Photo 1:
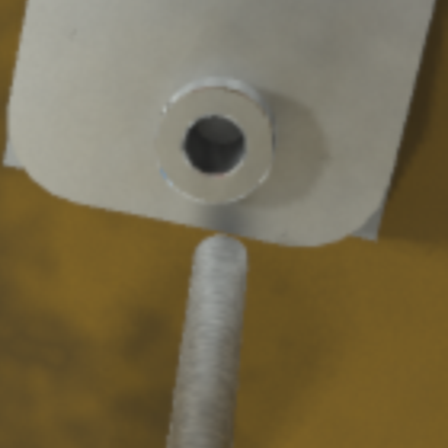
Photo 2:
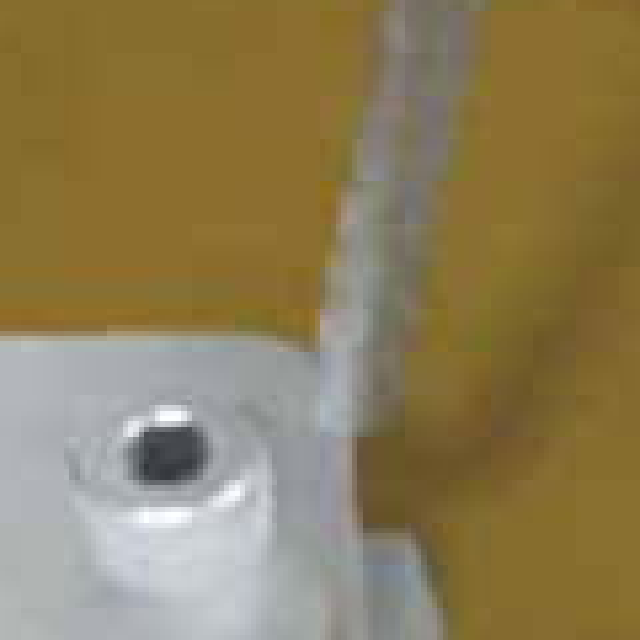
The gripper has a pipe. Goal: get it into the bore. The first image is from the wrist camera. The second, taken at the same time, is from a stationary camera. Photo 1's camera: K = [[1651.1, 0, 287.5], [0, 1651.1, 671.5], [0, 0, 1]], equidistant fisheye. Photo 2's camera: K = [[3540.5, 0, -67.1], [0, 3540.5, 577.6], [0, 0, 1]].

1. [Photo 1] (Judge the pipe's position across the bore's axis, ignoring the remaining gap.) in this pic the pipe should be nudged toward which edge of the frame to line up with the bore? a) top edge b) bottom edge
a

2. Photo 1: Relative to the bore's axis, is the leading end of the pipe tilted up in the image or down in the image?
Up

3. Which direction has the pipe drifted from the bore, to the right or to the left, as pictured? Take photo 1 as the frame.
It has drifted to the right.

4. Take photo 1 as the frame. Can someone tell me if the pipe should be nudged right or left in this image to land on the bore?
It should be nudged left.

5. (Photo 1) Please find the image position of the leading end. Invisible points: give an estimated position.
(221, 259)

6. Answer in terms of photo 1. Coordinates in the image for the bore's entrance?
(214, 146)

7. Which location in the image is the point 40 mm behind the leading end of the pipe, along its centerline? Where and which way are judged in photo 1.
(202, 427)

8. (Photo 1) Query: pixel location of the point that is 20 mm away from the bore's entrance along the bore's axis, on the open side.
(206, 177)

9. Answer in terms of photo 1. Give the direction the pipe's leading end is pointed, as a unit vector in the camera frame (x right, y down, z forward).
[0.02, -0.66, 0.75]

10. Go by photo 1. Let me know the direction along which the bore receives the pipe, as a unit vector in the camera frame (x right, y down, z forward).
[0.00, -0.48, 0.88]

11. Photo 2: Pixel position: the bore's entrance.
(166, 449)

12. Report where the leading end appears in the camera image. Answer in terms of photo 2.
(349, 405)

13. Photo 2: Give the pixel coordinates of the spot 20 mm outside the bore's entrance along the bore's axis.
(138, 255)

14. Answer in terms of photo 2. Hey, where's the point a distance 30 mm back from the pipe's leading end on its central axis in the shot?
(409, 97)

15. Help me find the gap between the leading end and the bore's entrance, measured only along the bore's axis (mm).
1 mm

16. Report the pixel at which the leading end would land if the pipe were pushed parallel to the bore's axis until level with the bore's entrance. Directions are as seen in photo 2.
(350, 413)

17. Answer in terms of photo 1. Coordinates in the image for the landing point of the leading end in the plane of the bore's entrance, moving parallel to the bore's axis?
(221, 257)

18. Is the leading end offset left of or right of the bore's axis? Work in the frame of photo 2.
Right
